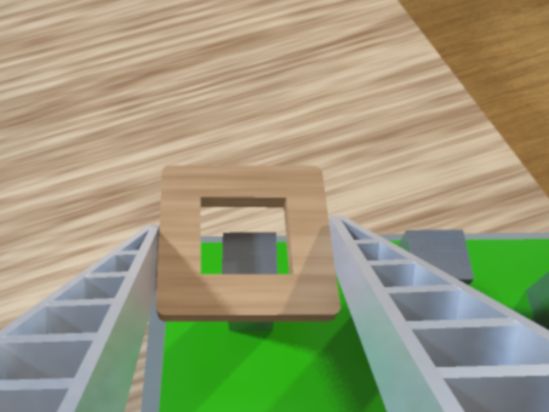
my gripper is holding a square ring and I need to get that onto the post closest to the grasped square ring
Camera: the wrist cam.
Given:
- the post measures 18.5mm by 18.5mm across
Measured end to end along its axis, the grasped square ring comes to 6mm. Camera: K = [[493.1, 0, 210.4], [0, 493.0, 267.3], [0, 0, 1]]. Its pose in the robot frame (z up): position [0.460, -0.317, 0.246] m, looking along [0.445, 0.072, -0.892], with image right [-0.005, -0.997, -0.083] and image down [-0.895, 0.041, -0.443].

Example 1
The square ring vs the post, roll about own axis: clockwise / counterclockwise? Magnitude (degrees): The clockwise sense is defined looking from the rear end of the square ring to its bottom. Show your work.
Across its bottom, its midline runs from (160, 243) to (326, 243)
Matched to the post, that would run from (160, 240) to (326, 246)
So it's rolled about 2° counterclockwise
Answer: 2° counterclockwise
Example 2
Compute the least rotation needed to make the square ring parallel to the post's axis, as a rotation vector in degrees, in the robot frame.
[-6, 0, 0]
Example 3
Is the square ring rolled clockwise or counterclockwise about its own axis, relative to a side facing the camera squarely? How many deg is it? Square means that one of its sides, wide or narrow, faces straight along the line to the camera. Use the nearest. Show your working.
Across its bottom, its midline runs from (160, 243) to (326, 243)
Square to the camera, that would run from (162, 231) to (326, 256)
So it's rolled about 10° counterclockwise
Answer: 10° counterclockwise
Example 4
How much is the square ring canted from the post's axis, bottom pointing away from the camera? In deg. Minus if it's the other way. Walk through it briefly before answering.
If it were straight, the square ring would be seen about 29° from end-on
It's seen about 30° from end-on
Its rear end leans 30 - 29 = 1° farther from the camera, so its bottom points closer to the camera
Answer: -1
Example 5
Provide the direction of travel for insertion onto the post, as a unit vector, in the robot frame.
[0.00, 0.00, -1.00]
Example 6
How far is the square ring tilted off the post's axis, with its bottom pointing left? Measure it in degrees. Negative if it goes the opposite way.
6
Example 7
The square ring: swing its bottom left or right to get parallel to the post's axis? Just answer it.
Right
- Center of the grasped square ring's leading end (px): (243, 243)
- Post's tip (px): (249, 255)
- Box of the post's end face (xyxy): [221, 231, 277, 280]
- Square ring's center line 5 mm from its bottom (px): (244, 235)
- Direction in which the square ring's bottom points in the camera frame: [-0.02, 0.45, 0.89]
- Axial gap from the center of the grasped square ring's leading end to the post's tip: 8.2 mm
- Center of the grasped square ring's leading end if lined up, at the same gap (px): (249, 243)
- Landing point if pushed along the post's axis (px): (244, 255)
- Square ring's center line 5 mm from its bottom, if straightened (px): (243, 235)
